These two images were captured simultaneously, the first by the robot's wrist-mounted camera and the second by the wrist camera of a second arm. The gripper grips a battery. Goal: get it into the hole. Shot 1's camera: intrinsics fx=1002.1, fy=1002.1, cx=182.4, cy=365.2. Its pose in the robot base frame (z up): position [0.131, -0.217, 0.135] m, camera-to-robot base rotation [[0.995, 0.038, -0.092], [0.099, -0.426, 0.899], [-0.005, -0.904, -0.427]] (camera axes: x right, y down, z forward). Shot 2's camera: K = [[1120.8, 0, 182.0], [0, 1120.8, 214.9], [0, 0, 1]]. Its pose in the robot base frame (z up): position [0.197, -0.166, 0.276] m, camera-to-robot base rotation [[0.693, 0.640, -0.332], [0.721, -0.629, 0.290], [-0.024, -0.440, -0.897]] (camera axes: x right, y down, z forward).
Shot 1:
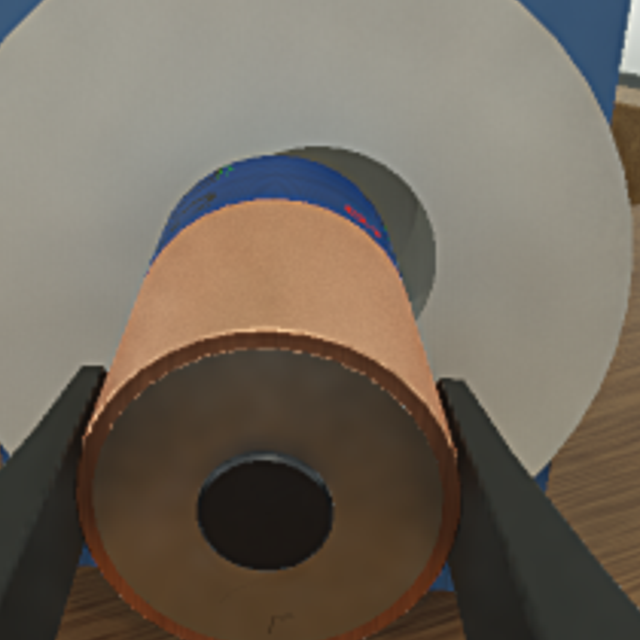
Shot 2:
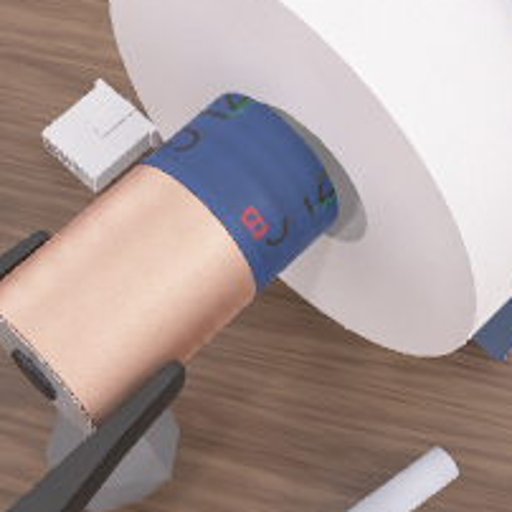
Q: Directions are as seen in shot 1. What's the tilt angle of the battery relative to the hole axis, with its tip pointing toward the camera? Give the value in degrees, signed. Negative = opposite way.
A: -1

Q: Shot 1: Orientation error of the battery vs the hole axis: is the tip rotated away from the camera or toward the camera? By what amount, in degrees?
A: away, 1 degree

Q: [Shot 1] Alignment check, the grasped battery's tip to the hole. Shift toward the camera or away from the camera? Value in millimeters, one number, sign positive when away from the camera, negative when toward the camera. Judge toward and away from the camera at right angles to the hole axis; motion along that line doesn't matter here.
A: -0.8

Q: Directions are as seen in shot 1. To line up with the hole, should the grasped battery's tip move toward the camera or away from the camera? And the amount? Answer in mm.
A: toward, 0.8 mm

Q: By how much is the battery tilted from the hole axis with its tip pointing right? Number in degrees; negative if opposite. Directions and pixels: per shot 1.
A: -1
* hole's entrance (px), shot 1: [314, 265]
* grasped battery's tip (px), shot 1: [273, 271]
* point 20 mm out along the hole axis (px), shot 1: [314, 319]
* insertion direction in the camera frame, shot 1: [0.12, -0.42, 0.90]
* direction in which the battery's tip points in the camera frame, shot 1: [0.09, -0.42, 0.90]
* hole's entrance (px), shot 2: [301, 173]
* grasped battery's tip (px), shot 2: [275, 160]
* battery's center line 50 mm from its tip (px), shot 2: [83, 331]
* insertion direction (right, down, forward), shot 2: [0.73, -0.62, 0.28]
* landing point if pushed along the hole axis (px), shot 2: [280, 156]
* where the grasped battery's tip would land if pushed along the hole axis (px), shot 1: [273, 268]

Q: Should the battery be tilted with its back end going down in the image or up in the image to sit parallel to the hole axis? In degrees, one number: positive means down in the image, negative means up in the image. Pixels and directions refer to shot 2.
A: -1
